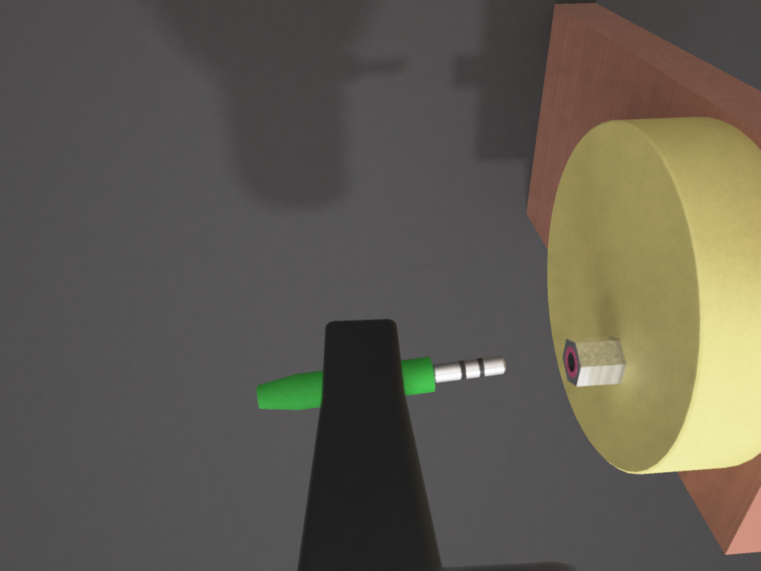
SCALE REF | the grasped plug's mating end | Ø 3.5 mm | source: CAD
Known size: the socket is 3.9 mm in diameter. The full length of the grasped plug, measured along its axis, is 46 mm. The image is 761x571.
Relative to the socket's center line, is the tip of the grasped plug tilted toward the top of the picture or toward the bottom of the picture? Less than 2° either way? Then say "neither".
Up
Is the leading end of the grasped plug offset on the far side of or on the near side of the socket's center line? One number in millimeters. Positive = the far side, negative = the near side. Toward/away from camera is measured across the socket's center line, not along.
-2.9
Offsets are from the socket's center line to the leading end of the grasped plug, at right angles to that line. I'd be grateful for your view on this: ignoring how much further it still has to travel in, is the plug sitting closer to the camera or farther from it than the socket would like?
closer
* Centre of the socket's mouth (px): [571, 362]
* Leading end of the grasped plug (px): [504, 364]
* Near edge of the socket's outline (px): [574, 361]
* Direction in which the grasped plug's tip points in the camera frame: [0.99, -0.12, 0.07]
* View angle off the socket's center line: 70°
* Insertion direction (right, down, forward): [1.00, -0.06, 0.06]
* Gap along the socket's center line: 14.1 mm
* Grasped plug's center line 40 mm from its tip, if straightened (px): [292, 378]
